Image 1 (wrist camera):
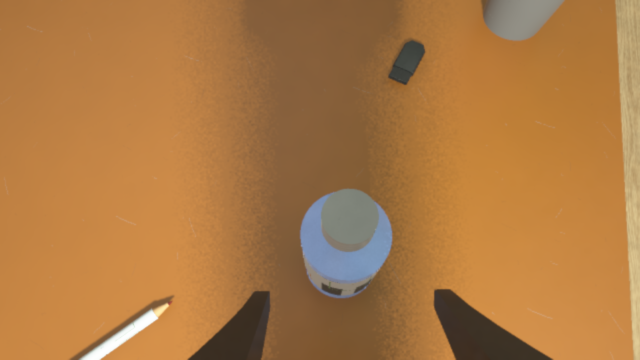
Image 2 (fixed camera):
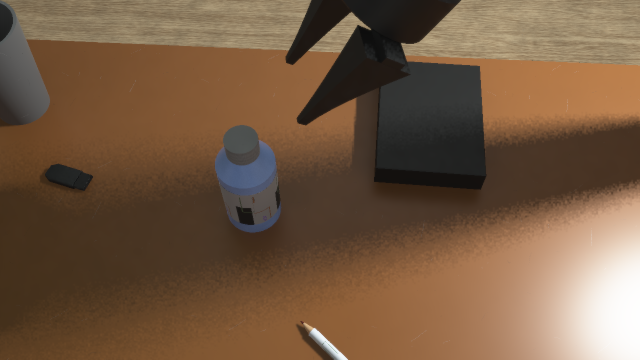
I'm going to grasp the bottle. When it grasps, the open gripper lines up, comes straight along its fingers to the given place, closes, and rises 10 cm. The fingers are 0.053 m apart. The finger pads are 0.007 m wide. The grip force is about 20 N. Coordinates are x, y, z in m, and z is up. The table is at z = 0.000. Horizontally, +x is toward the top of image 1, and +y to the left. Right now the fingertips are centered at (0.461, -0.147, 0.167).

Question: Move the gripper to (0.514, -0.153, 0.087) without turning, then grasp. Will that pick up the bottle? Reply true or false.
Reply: true

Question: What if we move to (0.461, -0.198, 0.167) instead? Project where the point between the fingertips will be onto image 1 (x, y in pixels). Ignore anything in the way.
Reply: (512, 297)

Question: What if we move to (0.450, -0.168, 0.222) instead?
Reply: (482, 321)

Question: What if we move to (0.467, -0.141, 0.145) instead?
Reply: (334, 286)
